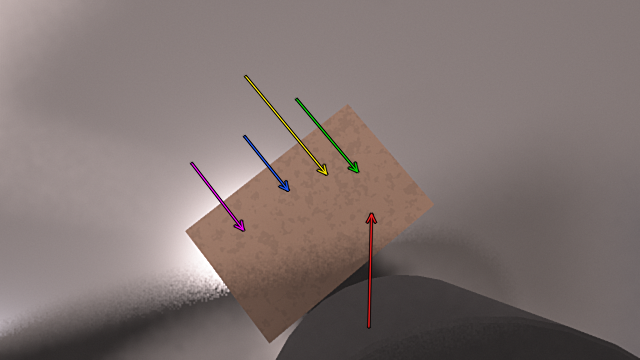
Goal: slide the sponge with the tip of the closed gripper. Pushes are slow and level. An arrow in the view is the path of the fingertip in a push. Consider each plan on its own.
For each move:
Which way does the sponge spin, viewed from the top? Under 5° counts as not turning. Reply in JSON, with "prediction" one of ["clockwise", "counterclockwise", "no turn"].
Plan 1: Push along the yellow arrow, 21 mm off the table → {"prediction": "clockwise"}
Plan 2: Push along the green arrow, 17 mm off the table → {"prediction": "clockwise"}
